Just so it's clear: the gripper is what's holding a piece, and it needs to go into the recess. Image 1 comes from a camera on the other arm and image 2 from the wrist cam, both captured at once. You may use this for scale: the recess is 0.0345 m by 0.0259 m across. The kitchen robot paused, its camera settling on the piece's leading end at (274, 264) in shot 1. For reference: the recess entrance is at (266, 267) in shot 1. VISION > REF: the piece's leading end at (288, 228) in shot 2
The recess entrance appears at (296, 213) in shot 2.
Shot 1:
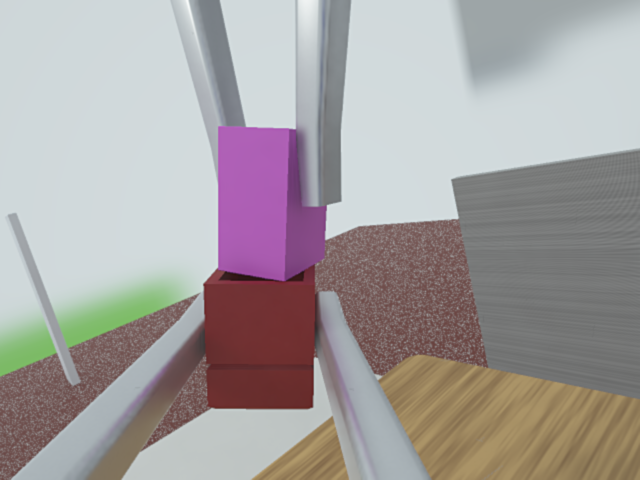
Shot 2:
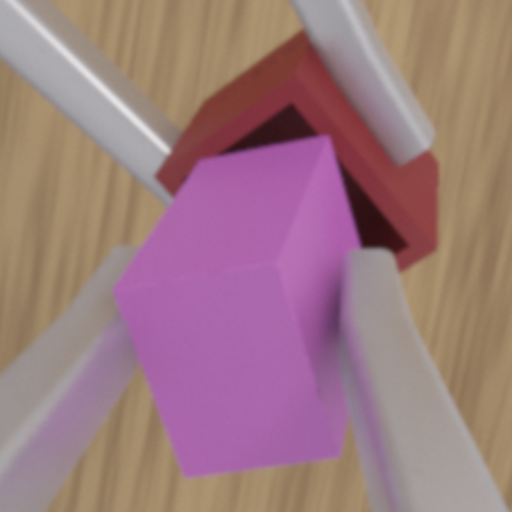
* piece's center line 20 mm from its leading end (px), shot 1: (276, 206)
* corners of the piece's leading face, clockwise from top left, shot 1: (218, 270), (267, 250), (324, 258), (284, 281)
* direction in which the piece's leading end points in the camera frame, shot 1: [-0.05, 0.98, 0.21]
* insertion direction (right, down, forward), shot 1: [-0.02, 0.98, 0.18]
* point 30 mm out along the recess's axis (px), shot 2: (268, 301)
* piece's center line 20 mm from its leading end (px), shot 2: (265, 284)
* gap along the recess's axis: 0.8 mm
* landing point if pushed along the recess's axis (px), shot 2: (289, 226)
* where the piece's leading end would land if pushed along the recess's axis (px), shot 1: (274, 266)
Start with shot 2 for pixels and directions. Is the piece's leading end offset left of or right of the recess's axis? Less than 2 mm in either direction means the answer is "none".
none
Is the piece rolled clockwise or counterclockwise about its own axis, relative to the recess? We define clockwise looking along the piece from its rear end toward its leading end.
clockwise
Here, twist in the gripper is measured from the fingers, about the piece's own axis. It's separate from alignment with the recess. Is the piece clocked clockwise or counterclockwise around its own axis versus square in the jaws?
counterclockwise
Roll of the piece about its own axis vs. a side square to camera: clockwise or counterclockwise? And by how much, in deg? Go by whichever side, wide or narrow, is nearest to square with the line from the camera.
36° counterclockwise
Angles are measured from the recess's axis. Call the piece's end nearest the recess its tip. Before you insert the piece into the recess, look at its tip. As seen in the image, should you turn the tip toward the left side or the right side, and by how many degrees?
The left side, 2 degrees
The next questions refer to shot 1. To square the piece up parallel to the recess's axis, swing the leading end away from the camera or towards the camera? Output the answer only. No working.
towards
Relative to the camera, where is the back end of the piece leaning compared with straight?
Toward the camera
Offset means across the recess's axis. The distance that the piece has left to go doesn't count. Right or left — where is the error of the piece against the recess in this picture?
Right
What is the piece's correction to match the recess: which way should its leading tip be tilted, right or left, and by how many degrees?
Right, 2 degrees
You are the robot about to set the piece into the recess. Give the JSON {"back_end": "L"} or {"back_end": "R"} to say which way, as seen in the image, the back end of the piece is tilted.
{"back_end": "R"}
